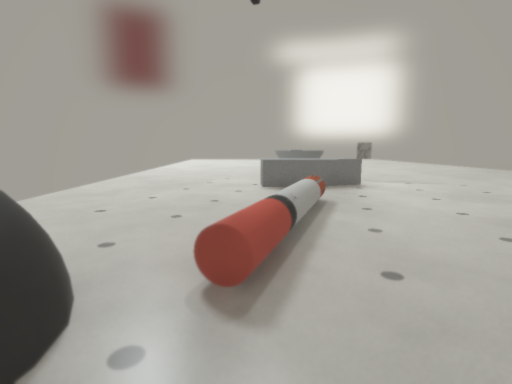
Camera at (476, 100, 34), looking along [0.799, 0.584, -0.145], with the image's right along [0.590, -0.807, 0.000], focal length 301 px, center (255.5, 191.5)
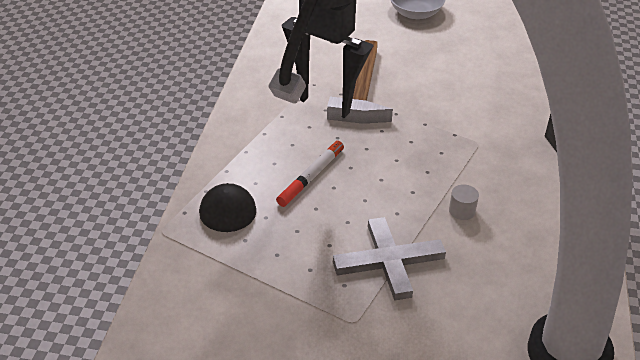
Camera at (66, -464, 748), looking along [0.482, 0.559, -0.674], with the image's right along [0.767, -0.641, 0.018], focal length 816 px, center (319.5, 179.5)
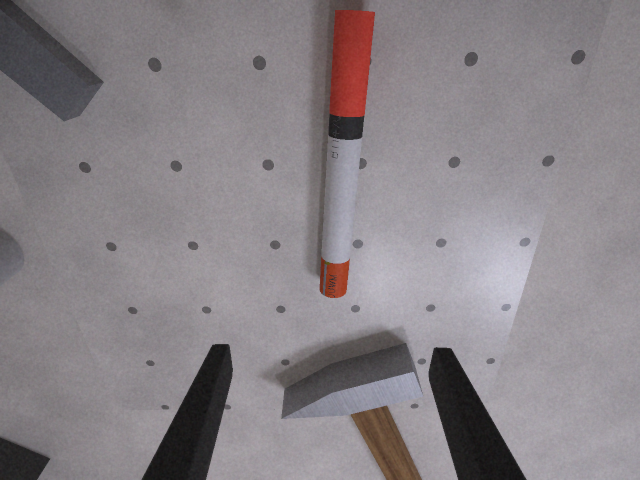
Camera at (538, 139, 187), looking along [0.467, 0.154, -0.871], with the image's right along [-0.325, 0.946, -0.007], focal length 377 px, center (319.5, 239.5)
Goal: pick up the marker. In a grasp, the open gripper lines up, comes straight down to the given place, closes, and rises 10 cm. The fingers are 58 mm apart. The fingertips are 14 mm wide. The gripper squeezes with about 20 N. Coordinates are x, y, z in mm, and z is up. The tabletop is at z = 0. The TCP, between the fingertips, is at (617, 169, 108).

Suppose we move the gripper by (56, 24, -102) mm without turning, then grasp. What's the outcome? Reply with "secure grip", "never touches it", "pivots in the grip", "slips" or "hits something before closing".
never touches it
